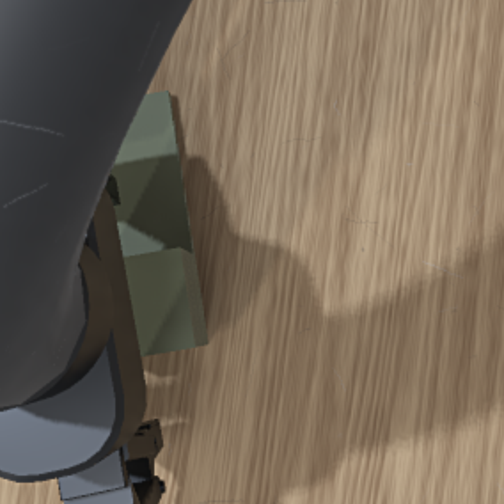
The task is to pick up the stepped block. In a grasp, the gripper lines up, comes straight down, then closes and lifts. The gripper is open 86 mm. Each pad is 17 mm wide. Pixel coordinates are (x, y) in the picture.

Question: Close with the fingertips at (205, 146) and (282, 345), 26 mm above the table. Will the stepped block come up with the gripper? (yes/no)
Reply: no
